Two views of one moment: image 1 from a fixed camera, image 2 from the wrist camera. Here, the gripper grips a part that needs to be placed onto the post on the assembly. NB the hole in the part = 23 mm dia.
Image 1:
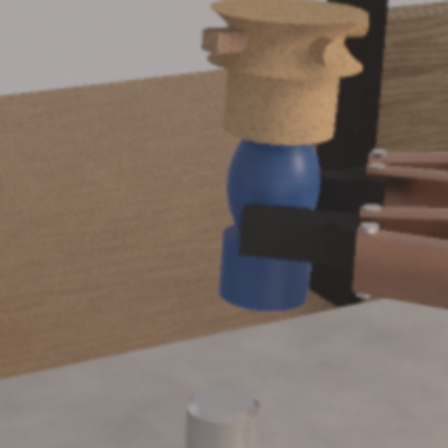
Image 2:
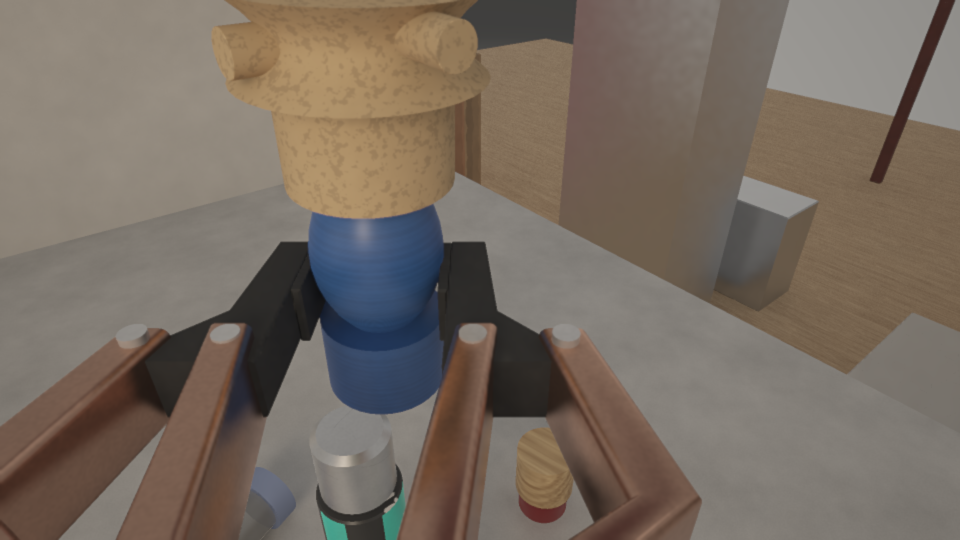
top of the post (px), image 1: (223, 400)
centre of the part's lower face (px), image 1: (262, 295)
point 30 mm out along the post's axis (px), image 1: (226, 309)
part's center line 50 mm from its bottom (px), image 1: (277, 132)
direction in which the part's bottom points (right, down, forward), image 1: [-0.04, 0.91, 0.42]
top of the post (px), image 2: (349, 429)
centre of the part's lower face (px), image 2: (387, 371)
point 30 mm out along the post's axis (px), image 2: (335, 345)
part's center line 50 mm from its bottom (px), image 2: (371, 180)
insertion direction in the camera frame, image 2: [0.00, 0.84, 0.54]
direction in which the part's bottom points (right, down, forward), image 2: [-0.03, 0.82, 0.57]
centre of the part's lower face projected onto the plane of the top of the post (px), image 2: (397, 454)
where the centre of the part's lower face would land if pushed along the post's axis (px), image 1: (258, 382)

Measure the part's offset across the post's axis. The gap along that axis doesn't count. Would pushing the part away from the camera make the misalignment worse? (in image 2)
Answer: No

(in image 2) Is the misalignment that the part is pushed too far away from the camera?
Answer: No

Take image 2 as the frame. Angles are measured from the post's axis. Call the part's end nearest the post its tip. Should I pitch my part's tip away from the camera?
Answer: No.

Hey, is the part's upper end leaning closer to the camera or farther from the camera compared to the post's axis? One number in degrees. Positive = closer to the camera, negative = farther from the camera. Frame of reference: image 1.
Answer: -1.4

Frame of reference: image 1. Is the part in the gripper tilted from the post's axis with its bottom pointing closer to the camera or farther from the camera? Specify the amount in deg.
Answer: closer, 1.4 degrees
